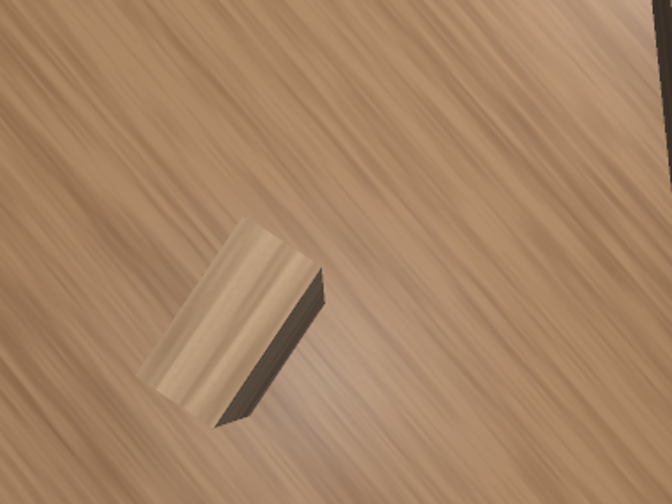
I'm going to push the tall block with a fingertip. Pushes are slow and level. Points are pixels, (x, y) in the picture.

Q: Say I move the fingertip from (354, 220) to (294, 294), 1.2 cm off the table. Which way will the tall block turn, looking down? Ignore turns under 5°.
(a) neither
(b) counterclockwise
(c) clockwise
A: a
